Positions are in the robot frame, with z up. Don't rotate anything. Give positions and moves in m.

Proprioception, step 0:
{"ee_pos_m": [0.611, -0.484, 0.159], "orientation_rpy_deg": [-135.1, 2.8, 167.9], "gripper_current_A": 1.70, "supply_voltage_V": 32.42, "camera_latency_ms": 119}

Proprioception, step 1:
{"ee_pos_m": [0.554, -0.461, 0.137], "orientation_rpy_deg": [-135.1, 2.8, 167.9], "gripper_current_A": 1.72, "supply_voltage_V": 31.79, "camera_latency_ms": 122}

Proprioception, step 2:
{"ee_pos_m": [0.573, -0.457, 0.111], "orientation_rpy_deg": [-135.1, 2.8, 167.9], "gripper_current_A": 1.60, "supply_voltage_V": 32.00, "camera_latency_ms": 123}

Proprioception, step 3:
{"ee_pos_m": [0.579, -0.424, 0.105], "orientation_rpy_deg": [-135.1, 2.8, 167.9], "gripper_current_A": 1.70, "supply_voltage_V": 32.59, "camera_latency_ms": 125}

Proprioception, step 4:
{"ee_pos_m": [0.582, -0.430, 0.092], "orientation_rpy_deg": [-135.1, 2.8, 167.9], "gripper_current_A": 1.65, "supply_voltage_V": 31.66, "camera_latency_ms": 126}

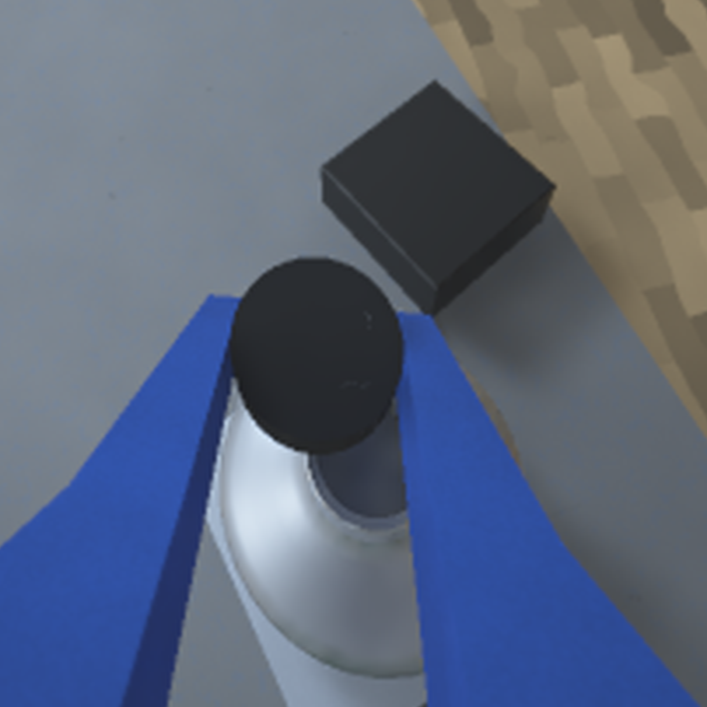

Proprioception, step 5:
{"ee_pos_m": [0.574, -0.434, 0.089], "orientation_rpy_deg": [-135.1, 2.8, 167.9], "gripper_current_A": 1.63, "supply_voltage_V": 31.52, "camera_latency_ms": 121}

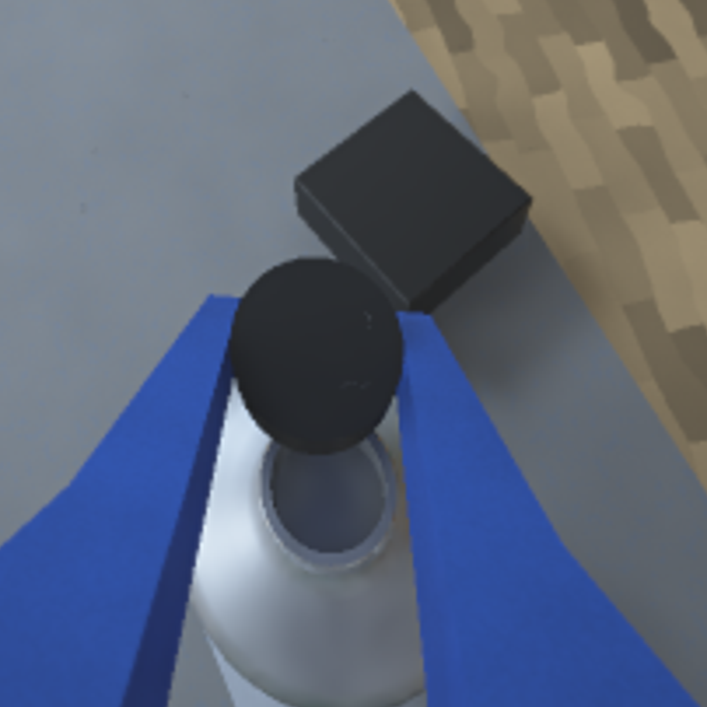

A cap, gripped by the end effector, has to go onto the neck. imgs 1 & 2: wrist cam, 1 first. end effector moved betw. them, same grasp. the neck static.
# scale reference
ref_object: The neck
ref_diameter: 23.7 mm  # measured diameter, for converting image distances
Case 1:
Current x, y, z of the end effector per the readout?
[0.574, -0.434, 0.089]
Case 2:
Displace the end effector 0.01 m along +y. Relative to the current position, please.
[0.000, 0.010, 0.000]
